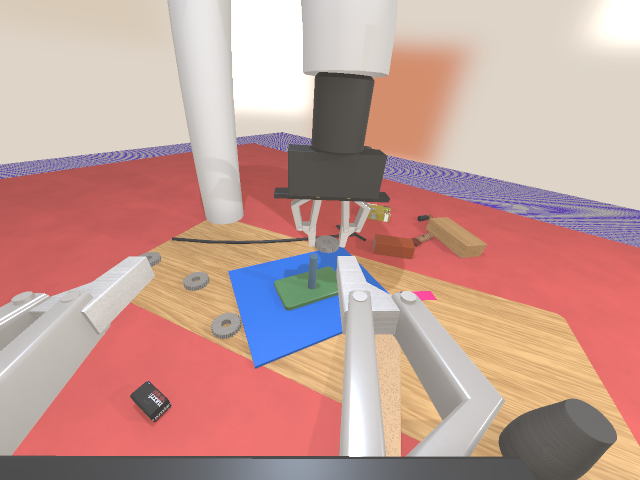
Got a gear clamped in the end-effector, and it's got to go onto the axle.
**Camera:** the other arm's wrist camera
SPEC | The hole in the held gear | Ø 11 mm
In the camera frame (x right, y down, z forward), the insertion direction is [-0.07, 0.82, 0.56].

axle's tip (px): (313, 255)
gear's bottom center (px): (326, 246)
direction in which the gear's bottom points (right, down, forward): [-0.07, 0.82, 0.56]
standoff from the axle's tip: 0.2 mm
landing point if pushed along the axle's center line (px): (326, 246)

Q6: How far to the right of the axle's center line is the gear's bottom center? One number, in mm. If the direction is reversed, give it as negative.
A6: 15.1

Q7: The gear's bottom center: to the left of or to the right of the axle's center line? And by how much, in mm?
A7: right, 15.1 mm

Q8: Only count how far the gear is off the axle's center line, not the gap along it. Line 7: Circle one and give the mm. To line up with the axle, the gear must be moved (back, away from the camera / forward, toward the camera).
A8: Forward, toward the camera, 23.8 mm

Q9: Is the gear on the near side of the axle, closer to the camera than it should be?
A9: No

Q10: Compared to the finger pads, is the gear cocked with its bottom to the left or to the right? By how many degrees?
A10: Unclear from this view: somewhere between 27 degrees left and 17 degrees right. I'd look again from closer, or from another side.
